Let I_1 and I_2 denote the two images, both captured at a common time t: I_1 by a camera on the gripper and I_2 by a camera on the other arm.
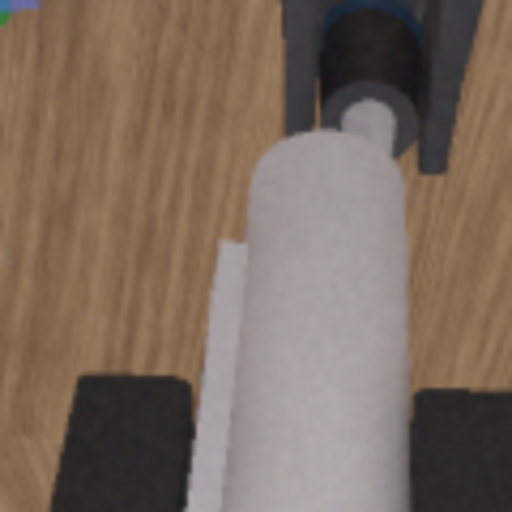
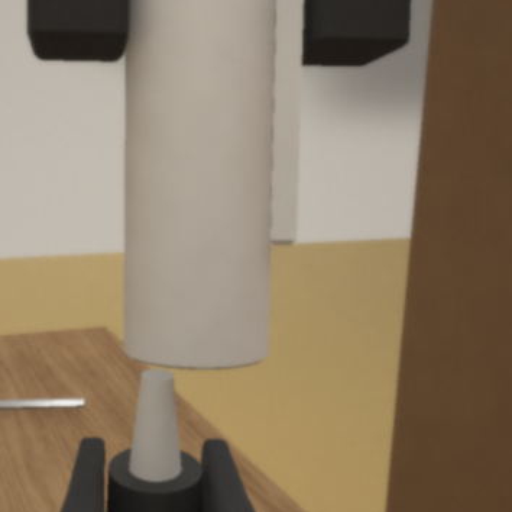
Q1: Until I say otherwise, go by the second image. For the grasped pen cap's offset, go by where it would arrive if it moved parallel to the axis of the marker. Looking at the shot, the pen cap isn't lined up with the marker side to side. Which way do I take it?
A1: Left
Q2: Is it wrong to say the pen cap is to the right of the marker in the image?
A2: No
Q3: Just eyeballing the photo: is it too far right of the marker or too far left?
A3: It's too far right.
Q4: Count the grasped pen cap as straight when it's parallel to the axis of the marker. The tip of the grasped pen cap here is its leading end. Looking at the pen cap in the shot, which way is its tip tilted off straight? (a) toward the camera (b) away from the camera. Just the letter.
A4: a
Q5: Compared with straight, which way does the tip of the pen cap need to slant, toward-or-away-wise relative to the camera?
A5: Away from the camera
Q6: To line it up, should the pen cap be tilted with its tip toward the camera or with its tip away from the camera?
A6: Tilt it 8° with its tip away from the camera.
